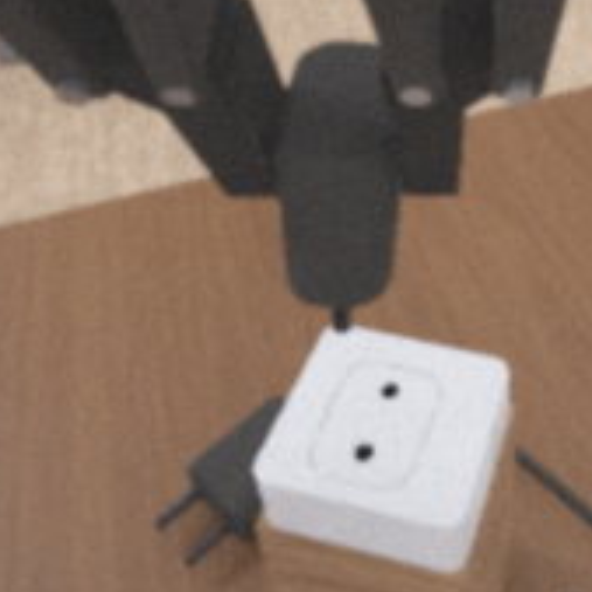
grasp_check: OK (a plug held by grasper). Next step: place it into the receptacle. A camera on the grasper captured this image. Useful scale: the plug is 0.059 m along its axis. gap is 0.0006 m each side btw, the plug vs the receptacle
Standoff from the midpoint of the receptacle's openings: 61 mm
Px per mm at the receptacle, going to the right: 3.8
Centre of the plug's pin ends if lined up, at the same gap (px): [356, 269]
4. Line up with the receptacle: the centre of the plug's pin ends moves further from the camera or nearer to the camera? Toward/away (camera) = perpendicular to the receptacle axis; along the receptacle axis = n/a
Further
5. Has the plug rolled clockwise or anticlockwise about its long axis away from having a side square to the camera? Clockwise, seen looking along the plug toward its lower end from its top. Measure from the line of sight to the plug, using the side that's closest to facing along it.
Clockwise
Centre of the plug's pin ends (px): [347, 291]
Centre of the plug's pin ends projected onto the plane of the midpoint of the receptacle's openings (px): [370, 443]
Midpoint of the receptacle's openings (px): [377, 420]
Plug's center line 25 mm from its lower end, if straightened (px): [336, 212]
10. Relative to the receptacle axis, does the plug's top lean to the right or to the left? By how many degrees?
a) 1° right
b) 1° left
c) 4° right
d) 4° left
c
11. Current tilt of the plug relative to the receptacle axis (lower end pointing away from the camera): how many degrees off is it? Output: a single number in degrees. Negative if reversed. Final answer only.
5
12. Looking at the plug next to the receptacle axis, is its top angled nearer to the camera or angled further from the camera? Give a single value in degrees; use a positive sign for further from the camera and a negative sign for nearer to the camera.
-5
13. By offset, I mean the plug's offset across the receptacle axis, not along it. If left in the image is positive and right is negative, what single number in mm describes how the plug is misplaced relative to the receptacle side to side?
+3 mm
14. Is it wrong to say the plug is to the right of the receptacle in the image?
Yes
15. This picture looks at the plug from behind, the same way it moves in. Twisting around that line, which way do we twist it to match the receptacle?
Clockwise.
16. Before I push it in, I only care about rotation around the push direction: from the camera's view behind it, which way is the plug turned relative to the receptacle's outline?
Counterclockwise
